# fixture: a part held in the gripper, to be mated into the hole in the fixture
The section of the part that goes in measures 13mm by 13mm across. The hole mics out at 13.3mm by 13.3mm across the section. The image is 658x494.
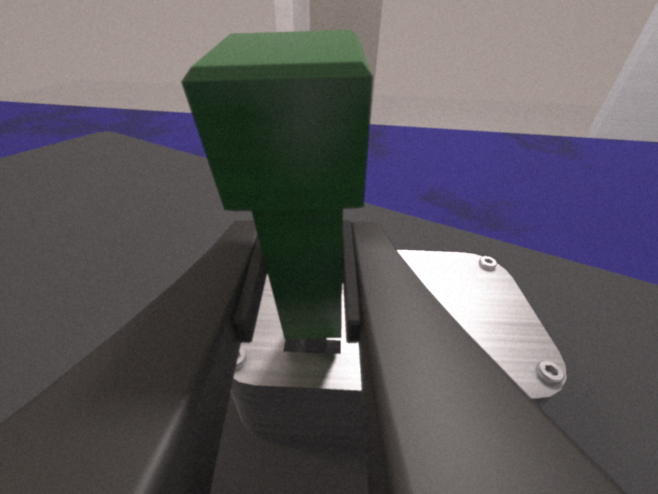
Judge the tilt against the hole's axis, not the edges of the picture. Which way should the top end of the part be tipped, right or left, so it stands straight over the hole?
It should be tipped right.
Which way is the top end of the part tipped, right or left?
It's tipped left.
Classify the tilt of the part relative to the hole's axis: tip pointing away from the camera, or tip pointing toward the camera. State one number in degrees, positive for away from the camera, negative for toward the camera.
+6.1
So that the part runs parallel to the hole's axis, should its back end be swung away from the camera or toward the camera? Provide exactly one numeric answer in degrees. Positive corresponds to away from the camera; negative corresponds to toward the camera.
+6.1
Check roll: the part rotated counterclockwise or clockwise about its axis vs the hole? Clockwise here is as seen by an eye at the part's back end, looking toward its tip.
counterclockwise
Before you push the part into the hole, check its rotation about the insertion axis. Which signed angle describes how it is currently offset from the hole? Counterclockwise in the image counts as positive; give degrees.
+2.4°
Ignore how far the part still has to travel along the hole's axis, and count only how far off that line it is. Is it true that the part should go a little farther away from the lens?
No
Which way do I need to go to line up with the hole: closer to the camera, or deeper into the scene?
Closer to the camera.
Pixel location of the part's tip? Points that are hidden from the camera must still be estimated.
(314, 314)
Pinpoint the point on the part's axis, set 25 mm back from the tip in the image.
(305, 239)
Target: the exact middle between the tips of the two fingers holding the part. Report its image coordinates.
(307, 229)
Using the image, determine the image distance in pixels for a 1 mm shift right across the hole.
4.1
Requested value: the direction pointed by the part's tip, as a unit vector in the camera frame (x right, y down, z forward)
[0.03, 0.71, 0.70]
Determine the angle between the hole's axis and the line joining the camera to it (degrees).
36.6
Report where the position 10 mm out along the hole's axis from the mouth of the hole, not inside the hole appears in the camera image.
(313, 301)
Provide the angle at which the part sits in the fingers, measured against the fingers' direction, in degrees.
84.7
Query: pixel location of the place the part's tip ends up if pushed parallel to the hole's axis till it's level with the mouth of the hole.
(314, 323)
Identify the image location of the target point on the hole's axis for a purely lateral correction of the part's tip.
(314, 319)
